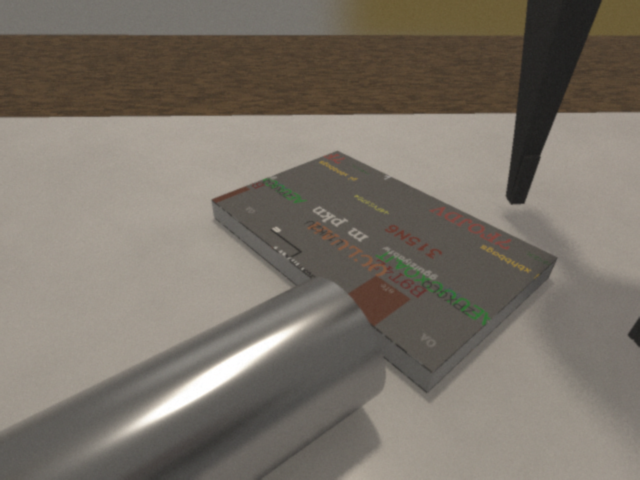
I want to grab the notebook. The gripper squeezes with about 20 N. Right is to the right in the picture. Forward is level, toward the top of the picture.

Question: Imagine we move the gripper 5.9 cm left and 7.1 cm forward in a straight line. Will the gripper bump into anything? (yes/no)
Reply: yes
